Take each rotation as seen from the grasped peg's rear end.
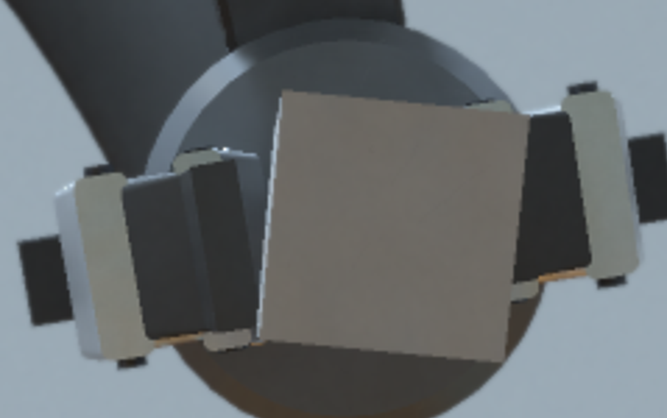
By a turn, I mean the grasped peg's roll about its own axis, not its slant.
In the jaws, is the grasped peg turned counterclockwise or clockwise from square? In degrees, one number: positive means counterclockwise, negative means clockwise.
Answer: 15

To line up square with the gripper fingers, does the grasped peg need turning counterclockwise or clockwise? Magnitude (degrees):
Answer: 15° clockwise

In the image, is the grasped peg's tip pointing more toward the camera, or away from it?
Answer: toward
